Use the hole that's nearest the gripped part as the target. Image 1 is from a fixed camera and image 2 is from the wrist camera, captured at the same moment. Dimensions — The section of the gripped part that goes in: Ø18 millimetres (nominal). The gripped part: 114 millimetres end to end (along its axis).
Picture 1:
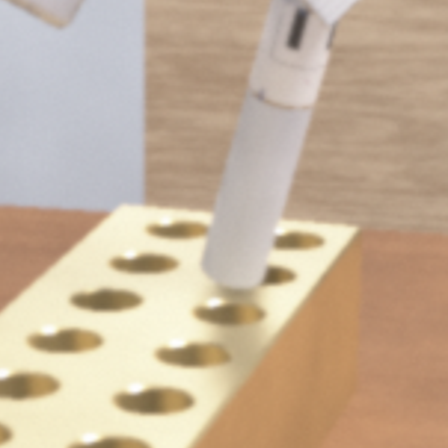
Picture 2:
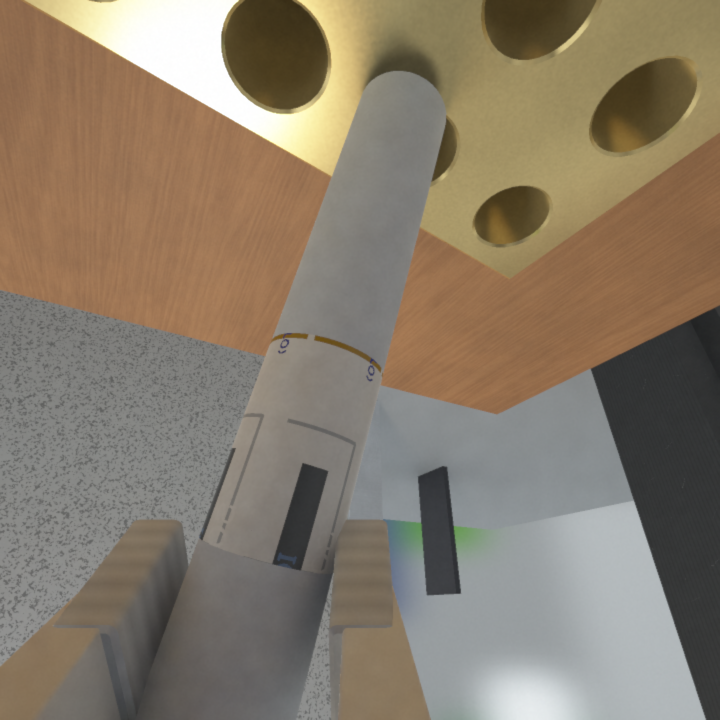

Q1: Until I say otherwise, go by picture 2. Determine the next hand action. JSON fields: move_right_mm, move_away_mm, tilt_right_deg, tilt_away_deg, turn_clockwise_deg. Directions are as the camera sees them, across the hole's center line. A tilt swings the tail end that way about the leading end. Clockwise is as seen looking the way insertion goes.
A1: {"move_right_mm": 1.5, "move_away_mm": 10.9, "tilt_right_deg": 16, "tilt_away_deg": -6, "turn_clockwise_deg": 0}
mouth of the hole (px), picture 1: [261, 274]
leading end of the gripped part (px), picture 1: [230, 273]
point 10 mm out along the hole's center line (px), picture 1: [262, 240]
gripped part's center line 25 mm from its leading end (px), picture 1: [252, 195]
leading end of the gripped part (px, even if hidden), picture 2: [403, 112]
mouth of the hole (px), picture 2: [414, 152]
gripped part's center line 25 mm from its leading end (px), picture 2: [374, 206]
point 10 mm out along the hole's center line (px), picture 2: [417, 180]
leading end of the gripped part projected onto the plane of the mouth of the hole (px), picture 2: [402, 106]
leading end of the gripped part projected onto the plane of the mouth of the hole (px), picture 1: [230, 282]
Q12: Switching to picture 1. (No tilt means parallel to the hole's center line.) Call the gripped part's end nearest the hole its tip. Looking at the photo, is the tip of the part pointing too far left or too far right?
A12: It's pointing too far left.
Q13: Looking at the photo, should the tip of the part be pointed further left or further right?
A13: It should be pointed further right.
